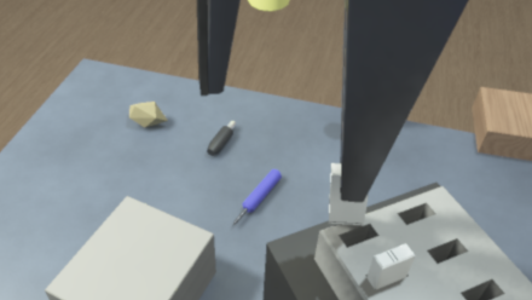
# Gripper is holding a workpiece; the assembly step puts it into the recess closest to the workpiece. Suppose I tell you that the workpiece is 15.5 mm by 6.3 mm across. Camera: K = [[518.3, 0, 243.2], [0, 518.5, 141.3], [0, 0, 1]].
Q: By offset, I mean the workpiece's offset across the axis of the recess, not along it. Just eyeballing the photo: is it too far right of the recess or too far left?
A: It's too far left.
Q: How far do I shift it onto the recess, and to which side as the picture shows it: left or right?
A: 7.2 mm to the right
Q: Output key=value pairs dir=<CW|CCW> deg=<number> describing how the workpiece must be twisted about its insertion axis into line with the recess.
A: dir=CCW deg=30
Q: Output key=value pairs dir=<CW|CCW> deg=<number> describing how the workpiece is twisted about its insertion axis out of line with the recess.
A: dir=CW deg=30
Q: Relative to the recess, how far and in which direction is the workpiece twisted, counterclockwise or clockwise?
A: It's twisted 30° clockwise.
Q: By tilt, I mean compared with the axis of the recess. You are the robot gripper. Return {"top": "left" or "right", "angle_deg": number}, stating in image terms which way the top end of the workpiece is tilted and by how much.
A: {"top": "left", "angle_deg": 4}
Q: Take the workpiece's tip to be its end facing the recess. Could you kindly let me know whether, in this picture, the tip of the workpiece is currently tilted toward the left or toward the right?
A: The tip is tilted toward the right.
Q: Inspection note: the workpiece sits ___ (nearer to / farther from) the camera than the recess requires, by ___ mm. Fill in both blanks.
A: Farther from, 6.1 mm
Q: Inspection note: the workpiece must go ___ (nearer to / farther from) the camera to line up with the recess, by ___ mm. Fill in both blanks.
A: Nearer to, 6.1 mm
